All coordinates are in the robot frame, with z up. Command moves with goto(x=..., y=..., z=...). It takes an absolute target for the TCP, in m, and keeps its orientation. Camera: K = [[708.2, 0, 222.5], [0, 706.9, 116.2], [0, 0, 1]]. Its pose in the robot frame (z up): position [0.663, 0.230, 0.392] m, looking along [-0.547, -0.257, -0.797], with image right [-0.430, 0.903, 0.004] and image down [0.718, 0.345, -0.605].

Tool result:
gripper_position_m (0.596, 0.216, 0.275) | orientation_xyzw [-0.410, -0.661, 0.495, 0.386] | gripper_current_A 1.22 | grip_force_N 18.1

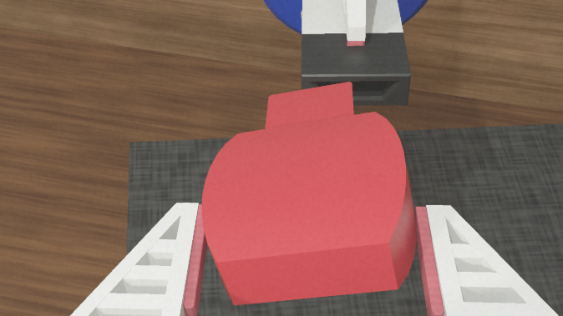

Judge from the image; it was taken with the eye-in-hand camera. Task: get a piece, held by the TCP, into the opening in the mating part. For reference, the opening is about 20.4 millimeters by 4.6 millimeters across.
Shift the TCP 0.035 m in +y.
goto(x=0.596, y=0.251, z=0.275)
